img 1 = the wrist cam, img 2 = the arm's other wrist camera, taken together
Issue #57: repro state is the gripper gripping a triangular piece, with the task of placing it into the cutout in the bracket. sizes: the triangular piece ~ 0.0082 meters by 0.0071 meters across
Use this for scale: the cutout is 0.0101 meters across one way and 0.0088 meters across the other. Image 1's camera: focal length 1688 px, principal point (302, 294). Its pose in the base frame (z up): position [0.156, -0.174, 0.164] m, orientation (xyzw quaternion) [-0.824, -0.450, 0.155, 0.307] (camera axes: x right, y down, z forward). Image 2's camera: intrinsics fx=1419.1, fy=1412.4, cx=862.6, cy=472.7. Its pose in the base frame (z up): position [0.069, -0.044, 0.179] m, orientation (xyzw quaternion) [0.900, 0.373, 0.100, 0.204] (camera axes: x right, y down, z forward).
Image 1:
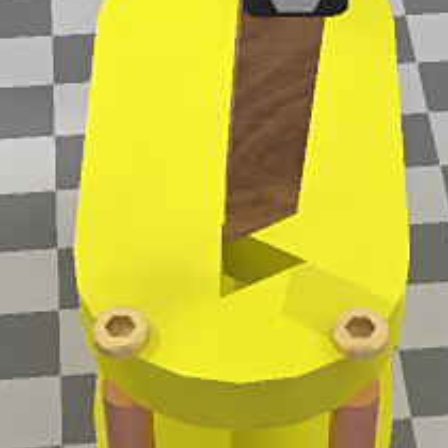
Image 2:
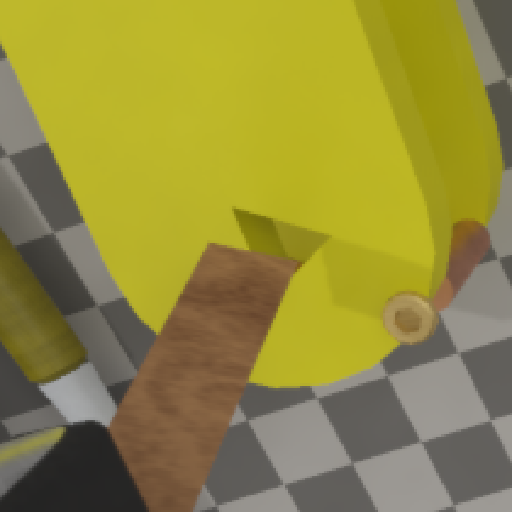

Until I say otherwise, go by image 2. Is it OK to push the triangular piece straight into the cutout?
No. Swing the triangular piece's rear end 5° left and 10° up in the image, pivoting on its tip. Then guide it straight in.
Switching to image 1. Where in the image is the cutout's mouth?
(249, 260)
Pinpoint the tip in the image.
(248, 213)
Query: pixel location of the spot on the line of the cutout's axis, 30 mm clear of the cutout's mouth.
(248, 34)
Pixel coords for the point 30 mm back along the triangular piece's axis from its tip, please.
(267, 20)
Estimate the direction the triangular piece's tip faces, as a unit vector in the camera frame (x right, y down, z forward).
[-0.08, 0.49, 0.87]
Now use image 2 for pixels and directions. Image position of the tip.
(252, 271)
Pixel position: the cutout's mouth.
(277, 247)
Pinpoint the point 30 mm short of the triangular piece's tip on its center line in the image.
(170, 443)
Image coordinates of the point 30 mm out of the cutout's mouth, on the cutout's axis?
(155, 353)
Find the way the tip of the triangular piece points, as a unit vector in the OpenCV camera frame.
[-0.12, -0.58, 0.80]
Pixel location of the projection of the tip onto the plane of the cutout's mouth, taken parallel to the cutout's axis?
(277, 249)
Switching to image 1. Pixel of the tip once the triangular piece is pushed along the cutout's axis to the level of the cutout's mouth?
(248, 261)
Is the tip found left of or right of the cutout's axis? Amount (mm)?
left, 0.1 mm
